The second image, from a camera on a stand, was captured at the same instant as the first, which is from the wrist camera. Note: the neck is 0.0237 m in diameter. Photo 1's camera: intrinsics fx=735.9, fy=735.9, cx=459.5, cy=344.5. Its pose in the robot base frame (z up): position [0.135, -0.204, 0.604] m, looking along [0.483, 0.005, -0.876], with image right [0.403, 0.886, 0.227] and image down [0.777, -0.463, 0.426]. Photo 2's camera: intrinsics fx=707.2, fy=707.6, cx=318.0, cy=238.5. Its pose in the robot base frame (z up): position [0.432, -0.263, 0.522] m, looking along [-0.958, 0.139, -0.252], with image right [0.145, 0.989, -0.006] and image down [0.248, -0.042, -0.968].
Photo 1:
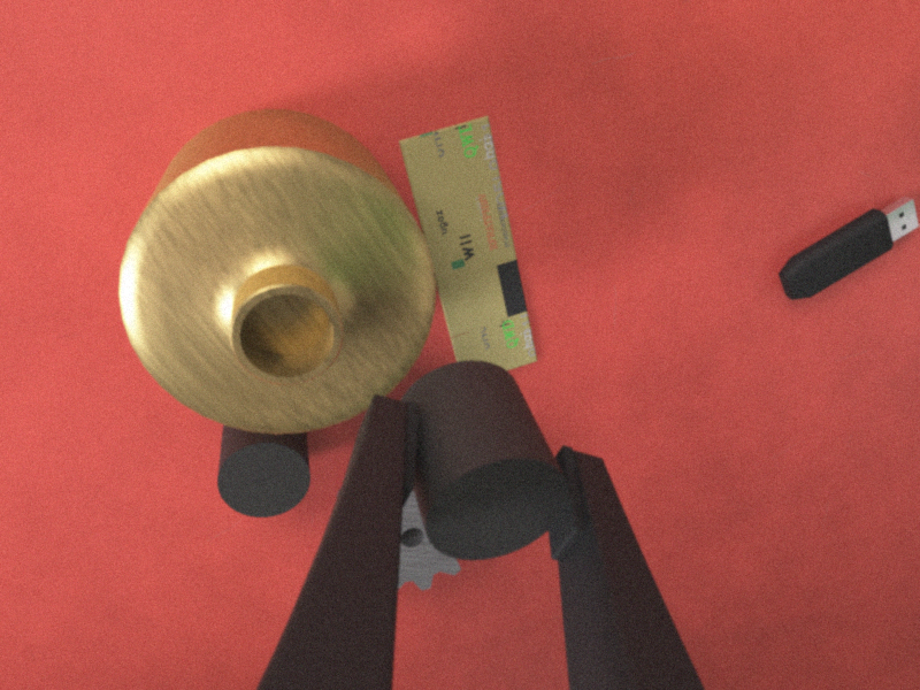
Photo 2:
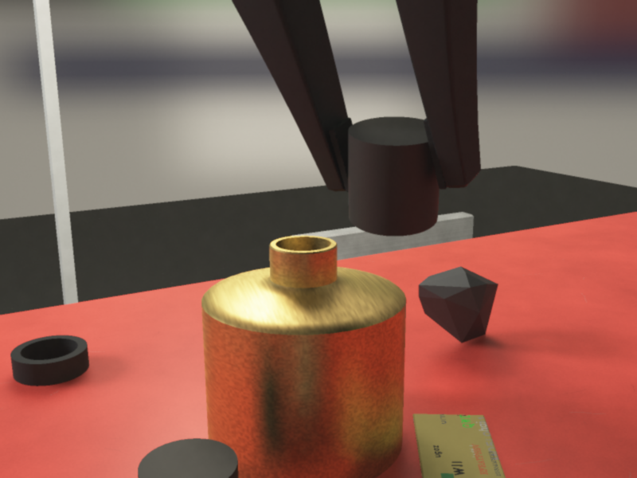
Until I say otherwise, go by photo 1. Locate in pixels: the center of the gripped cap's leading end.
(458, 410)
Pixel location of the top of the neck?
(287, 336)
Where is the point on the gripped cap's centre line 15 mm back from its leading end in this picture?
(478, 460)
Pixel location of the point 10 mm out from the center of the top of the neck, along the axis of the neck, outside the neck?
(288, 357)
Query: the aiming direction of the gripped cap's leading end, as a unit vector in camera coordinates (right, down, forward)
[-0.26, -0.60, 0.76]
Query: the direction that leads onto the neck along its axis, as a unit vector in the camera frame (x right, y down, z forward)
[-0.23, -0.43, 0.88]
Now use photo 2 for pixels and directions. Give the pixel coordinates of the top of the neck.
(303, 243)
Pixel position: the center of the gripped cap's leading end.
(392, 217)
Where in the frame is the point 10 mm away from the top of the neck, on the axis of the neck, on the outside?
(303, 215)
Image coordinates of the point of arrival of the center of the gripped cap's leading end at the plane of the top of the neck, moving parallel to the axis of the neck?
(391, 261)
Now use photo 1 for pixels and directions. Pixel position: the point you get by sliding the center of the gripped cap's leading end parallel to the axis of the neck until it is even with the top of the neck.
(444, 378)
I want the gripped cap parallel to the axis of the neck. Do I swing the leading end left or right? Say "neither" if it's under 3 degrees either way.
neither
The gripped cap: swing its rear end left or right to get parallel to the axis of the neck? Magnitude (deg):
0 degrees
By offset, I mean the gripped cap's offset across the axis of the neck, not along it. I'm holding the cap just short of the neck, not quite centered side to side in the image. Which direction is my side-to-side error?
Rightward.
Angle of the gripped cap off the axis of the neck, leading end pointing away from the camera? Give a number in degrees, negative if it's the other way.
-12
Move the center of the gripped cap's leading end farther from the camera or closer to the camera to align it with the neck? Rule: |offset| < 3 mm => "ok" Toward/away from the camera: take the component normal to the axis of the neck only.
Closer
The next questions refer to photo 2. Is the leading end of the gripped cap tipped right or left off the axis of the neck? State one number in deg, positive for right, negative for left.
1
